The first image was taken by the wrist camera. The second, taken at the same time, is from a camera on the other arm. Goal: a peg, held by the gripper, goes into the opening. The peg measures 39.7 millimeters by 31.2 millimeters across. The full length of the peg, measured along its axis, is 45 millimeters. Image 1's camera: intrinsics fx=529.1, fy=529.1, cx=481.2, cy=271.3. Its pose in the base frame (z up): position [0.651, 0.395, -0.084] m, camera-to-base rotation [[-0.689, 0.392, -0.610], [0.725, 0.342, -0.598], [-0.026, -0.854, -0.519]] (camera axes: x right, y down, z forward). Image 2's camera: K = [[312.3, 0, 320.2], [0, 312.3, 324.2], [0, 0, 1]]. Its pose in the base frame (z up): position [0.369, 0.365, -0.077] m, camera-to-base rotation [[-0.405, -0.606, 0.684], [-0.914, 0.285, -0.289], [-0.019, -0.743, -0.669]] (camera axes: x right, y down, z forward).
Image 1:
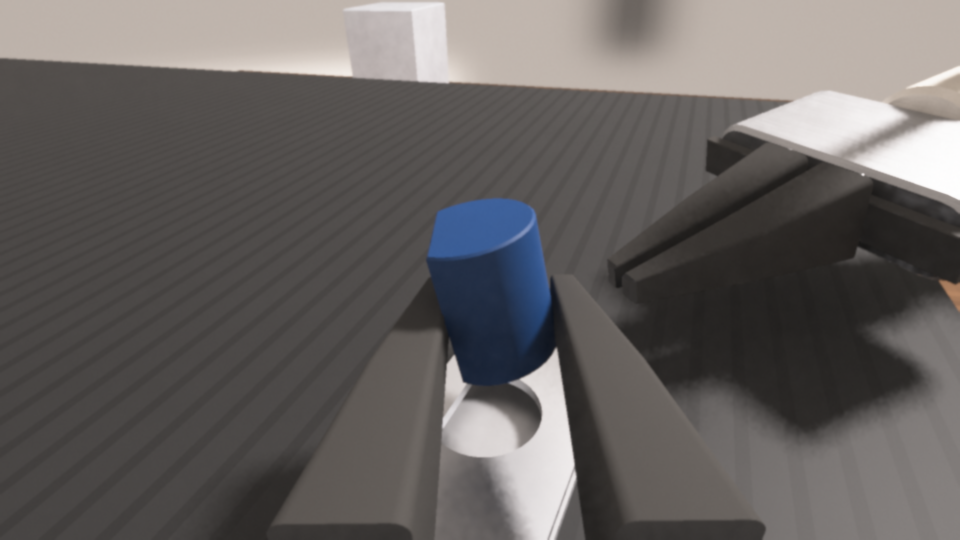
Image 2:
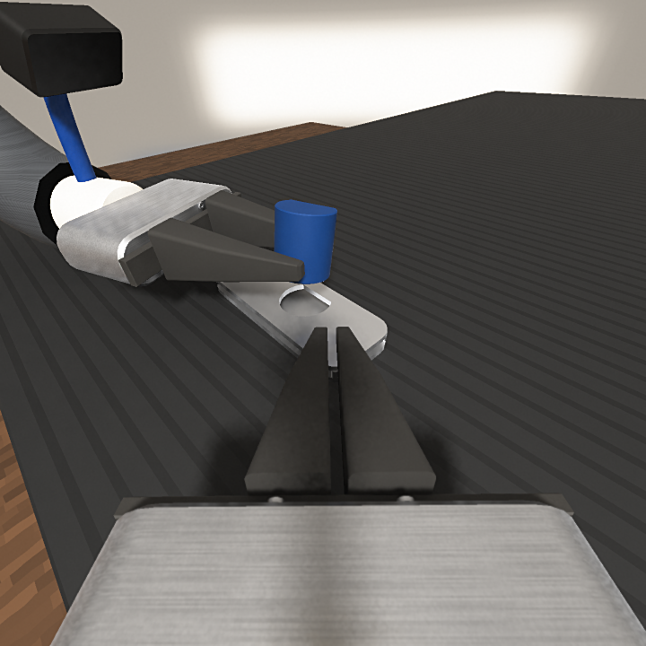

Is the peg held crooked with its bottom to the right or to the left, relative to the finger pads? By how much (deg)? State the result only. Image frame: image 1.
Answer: right, 11 degrees
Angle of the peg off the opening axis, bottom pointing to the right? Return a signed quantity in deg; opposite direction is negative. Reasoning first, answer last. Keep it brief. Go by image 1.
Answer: Bottom at (498, 346)
30 mm back along its center line: (479, 268)
If it were straight, that would be at (497, 269)
The difference has a component of 18.4 px to the left
At about 3.28 px/mm, that's 18.4 / 3.28 = 5.6 mm
Its top leans asin(5.6 / 30) = 11° that way, so its bottom points to the right
So: 11
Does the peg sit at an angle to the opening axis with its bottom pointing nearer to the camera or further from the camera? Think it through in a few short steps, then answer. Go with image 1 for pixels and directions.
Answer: If it were straight, the peg would be seen about 51° from end-on
It's seen about 54° from end-on
Its top leans 54 - 51 = 3° further from the camera, so its bottom points nearer to the camera
So: nearer
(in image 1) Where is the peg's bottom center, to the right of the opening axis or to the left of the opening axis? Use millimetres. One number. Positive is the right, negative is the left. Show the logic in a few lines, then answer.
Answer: Bottom at (498, 346), opening at (484, 410)
Gap along the axis ≈ 28.2 mm
Pushed straight in, it lands at (499, 407)
Its miss has a component of 14.3 px to the right
Scale that way ≈ 2.78 px/mm
Offset = 14.3 / 2.78 = 5.1 mm
So: 5.1
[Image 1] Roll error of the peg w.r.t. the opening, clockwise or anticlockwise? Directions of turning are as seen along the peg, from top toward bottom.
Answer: anticlockwise
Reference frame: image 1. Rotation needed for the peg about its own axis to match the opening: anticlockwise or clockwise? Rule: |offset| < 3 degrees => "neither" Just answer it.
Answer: clockwise
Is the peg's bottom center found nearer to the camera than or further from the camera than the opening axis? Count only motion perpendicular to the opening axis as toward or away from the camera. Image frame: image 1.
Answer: further
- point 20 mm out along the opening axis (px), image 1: (483, 367)
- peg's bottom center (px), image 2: (302, 272)
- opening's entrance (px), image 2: (305, 299)
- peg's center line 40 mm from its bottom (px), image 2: (305, 214)
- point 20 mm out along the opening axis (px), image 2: (304, 277)
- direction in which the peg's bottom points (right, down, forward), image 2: [-0.09, 0.83, 0.54]
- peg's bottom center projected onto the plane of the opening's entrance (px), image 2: (304, 303)
